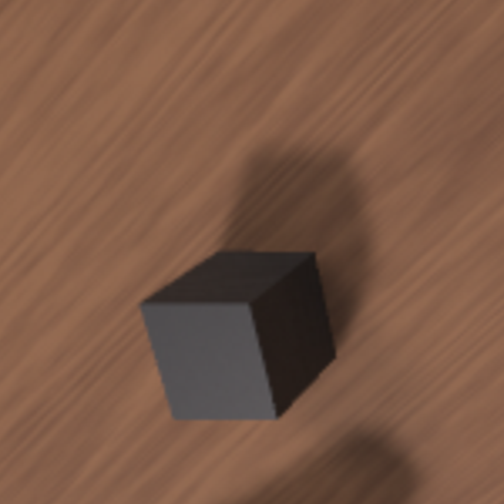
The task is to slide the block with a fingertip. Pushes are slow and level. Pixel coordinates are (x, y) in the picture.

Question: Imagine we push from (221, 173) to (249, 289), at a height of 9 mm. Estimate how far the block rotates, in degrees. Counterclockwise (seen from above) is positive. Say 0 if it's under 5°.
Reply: 0
